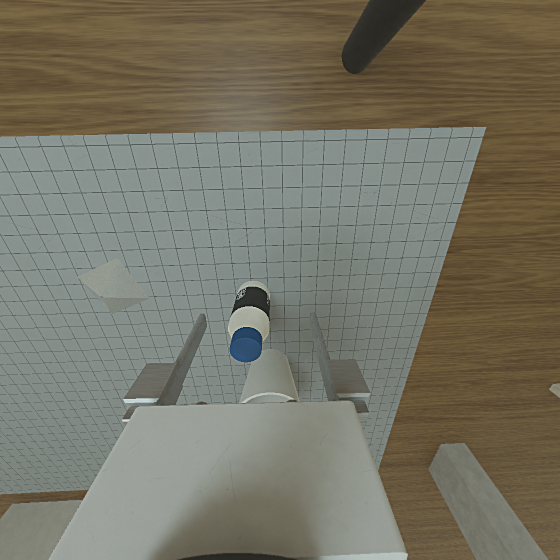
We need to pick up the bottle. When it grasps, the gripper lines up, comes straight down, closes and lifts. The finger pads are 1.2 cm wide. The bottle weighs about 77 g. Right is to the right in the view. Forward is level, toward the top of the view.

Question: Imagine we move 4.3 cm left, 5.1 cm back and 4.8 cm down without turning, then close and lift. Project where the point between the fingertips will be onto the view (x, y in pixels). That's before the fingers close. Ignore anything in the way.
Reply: [218, 334]

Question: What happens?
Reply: A finger hits the bottle on the way in.

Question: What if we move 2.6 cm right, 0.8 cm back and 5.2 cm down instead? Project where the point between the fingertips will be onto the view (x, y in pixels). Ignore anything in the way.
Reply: [290, 292]

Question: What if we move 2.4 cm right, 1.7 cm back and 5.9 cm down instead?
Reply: [287, 297]

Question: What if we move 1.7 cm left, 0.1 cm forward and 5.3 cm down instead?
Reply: [242, 284]

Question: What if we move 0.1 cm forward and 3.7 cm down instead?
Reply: [260, 291]

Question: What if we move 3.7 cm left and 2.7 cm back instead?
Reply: [209, 350]

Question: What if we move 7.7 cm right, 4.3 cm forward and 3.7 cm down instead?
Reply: [359, 241]

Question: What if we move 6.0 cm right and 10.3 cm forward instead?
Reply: [371, 143]

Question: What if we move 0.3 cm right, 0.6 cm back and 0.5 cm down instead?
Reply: [262, 321]
